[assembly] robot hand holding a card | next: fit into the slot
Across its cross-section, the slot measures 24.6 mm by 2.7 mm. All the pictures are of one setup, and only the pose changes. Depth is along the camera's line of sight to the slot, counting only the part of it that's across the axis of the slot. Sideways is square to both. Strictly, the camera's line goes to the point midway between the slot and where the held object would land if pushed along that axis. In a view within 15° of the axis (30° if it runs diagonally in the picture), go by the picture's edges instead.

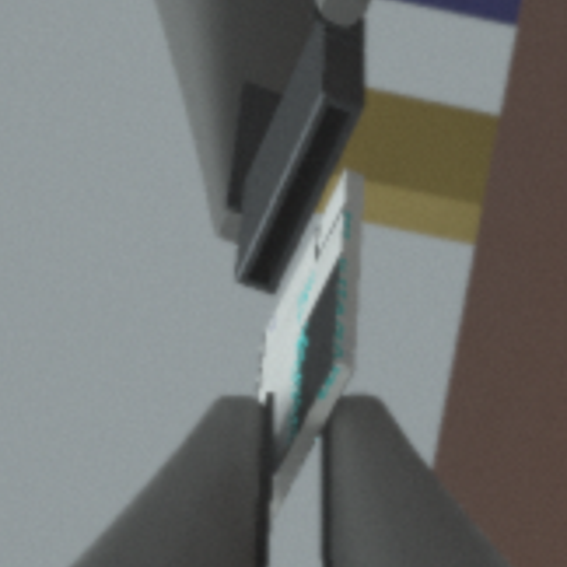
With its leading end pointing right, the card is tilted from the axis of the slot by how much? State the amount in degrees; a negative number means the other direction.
1
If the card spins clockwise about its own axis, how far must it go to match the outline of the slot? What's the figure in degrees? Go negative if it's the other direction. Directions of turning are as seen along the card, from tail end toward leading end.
0
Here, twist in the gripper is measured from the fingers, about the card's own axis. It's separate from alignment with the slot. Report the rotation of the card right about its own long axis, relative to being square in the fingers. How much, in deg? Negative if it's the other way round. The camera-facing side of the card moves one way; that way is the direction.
22
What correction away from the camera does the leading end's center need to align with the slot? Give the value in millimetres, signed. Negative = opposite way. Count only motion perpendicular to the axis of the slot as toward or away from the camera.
-0.2
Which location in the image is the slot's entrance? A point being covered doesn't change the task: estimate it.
(297, 198)
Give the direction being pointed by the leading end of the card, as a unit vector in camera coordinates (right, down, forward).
[0.06, -0.61, 0.79]
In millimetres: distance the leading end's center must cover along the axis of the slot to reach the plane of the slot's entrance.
11.9 mm

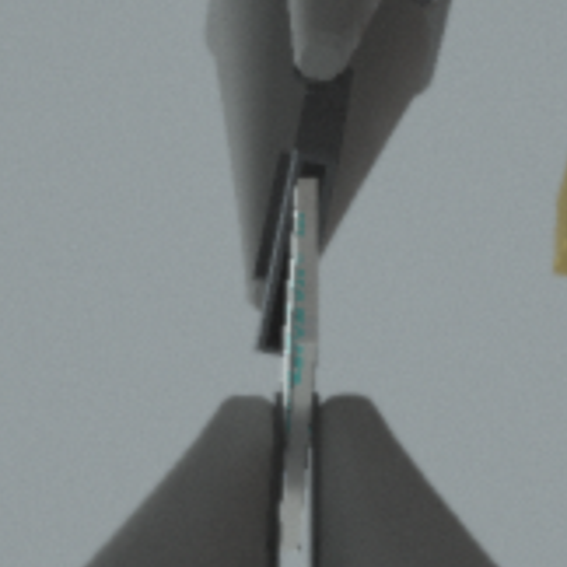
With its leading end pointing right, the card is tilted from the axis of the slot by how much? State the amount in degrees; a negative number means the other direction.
-5
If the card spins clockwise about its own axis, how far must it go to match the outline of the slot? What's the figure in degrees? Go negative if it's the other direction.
6
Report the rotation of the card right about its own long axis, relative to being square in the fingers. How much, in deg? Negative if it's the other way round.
5
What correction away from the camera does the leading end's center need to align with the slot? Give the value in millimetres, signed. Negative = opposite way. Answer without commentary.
2.1
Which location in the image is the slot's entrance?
(295, 258)
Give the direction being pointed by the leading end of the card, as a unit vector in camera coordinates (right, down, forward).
[0.01, -0.53, 0.85]
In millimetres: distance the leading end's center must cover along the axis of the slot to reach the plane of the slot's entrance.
7.1 mm

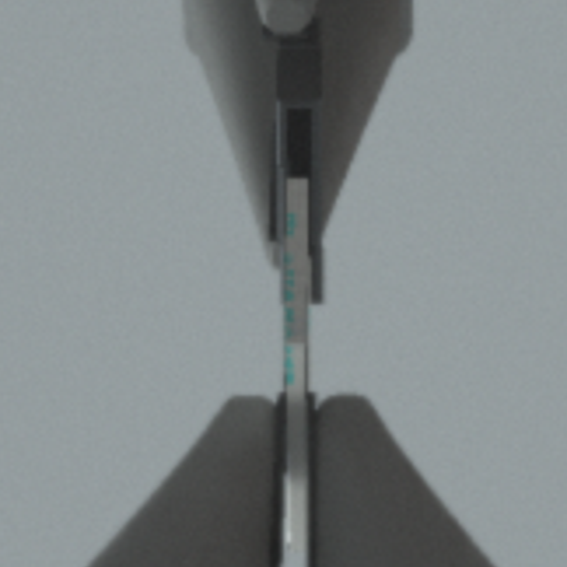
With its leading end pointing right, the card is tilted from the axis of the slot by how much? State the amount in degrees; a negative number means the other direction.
0
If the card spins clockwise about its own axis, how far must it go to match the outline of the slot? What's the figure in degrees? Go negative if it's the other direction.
0
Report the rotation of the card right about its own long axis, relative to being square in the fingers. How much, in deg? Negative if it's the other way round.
0
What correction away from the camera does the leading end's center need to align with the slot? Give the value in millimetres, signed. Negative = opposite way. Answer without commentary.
0.0
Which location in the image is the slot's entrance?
(300, 206)
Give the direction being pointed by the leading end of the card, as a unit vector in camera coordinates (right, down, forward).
[0.01, -0.53, 0.85]
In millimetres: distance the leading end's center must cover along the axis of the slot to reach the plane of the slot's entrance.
15.9 mm

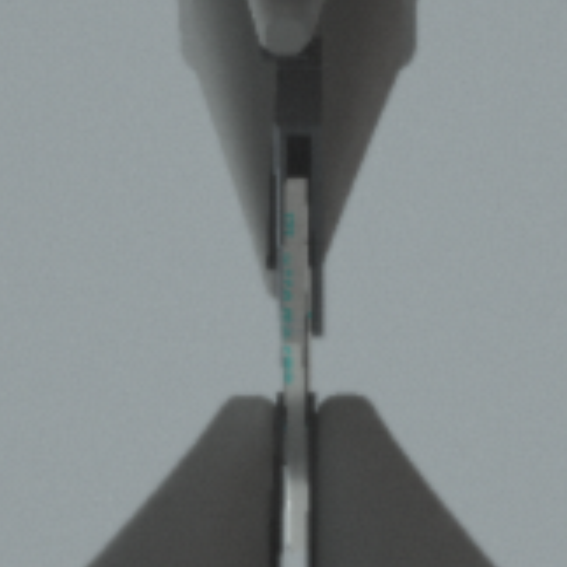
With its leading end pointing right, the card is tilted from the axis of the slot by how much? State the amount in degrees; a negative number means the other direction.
0
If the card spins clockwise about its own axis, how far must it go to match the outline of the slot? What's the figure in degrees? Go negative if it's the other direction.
1
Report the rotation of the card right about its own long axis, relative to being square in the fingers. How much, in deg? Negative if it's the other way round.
-1
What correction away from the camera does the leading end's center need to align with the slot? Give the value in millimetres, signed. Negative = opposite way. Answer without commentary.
-2.2
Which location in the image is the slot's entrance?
(300, 236)
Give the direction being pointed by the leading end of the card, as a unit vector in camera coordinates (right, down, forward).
[0.01, -0.53, 0.85]
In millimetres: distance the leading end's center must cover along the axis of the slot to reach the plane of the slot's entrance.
4.9 mm

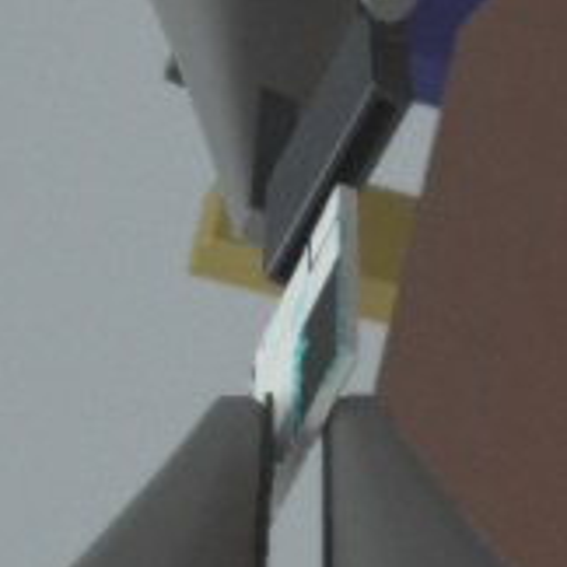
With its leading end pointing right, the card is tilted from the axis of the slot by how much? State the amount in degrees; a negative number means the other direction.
1
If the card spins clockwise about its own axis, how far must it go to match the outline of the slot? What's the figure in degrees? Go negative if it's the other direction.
4
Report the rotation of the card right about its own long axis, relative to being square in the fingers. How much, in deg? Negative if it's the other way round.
23
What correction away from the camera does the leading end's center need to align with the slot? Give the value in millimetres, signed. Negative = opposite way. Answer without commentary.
-6.5
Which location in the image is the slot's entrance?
(336, 193)
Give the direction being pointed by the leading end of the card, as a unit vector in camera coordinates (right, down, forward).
[0.02, -0.53, 0.85]
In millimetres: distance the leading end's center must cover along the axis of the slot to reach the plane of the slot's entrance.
6.7 mm

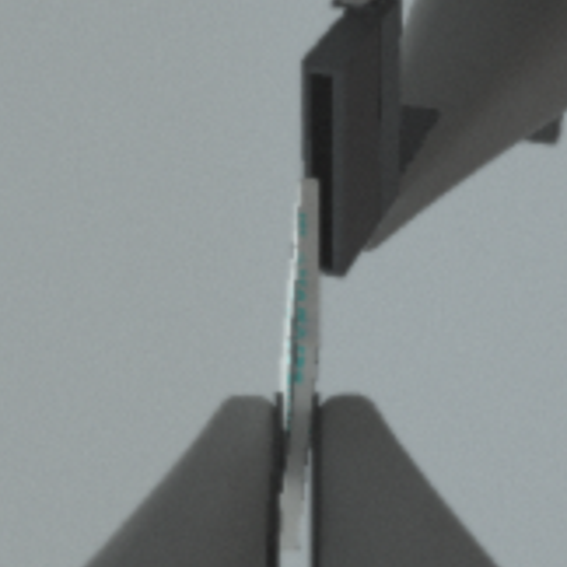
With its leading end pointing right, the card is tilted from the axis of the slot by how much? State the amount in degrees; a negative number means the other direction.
-17
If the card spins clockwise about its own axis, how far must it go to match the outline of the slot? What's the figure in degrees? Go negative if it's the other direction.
-5
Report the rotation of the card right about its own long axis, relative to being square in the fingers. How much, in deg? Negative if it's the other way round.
5
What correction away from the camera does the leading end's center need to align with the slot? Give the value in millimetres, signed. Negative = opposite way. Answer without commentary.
-2.0
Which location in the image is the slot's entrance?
(321, 174)
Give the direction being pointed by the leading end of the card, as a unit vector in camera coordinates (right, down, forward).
[0.01, -0.53, 0.85]
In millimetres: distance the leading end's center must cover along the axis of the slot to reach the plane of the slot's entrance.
16.4 mm

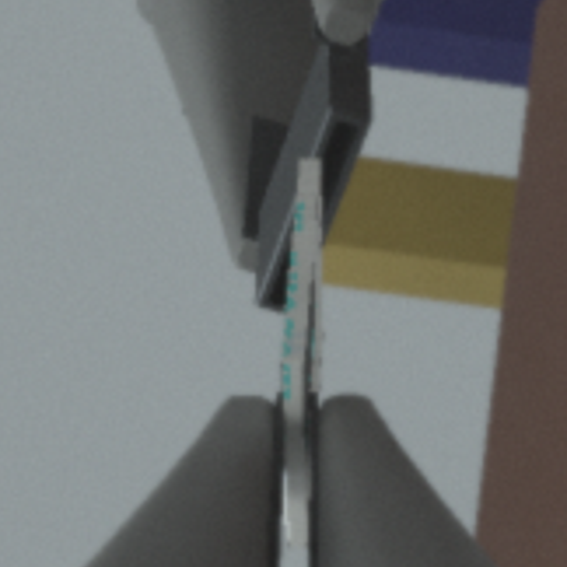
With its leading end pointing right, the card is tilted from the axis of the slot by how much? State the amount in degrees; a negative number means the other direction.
3
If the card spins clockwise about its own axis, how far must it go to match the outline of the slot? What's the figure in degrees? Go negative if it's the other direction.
19
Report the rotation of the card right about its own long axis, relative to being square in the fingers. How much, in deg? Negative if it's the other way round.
0
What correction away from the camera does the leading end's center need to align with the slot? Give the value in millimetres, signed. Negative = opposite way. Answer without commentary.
2.0
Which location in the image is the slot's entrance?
(311, 217)
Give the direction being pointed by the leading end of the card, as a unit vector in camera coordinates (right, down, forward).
[0.06, -0.63, 0.77]
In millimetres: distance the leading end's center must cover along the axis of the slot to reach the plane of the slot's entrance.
11.3 mm

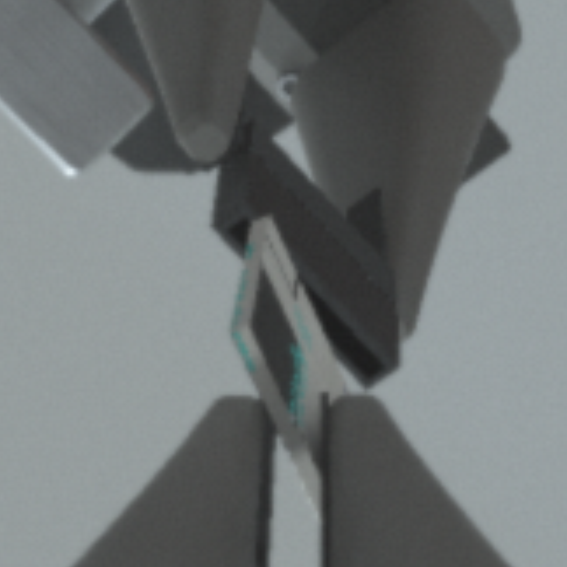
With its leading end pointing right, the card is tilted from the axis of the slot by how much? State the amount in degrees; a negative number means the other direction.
2
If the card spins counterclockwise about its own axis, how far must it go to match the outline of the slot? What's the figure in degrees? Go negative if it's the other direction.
16
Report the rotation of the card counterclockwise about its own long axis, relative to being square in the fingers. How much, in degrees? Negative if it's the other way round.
22
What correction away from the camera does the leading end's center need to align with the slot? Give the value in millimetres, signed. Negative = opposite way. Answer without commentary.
0.1
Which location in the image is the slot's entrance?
(307, 300)
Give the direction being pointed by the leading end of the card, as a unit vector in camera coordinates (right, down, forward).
[0.04, -0.36, 0.93]
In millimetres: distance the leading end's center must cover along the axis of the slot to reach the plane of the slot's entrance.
3.5 mm
